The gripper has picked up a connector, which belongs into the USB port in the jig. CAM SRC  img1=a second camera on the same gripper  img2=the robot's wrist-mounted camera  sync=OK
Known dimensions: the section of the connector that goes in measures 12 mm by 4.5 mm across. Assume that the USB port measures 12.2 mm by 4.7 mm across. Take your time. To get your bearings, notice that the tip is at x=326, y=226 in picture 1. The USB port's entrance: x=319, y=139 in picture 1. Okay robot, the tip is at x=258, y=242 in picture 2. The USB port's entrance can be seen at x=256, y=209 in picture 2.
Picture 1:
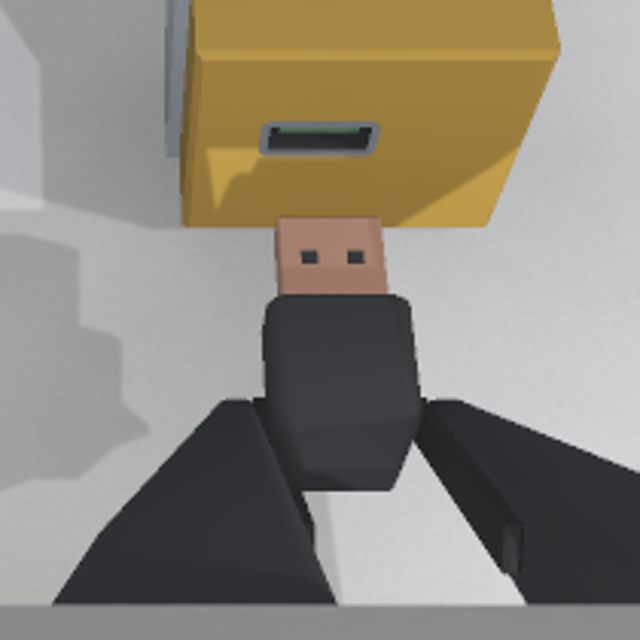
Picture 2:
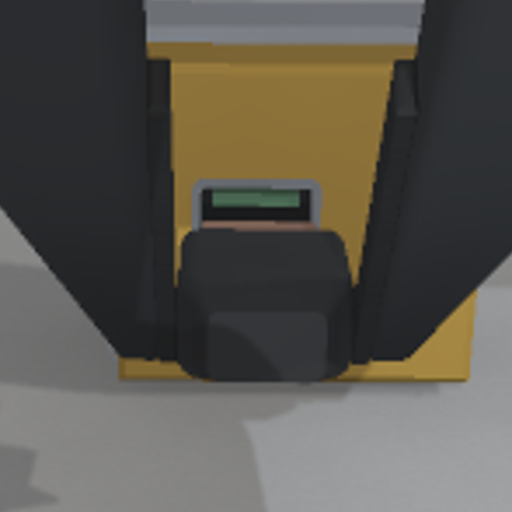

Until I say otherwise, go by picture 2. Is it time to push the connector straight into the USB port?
Yes. It's lined up and straight, so guide it straight in.
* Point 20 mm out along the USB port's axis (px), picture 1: x=331, y=278
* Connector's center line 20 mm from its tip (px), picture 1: x=339, y=377
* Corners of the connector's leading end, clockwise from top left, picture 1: x=277, y=215, x=381, y=216, x=374, y=237, x=273, y=237
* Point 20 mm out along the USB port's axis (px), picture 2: x=260, y=263
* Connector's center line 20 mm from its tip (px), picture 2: x=263, y=303
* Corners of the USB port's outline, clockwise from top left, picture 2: x=201, y=188, x=312, y=188, x=310, y=231, x=200, y=231
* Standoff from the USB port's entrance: 12.8 mm
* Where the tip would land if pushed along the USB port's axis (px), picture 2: x=256, y=209
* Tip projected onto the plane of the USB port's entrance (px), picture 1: x=318, y=138
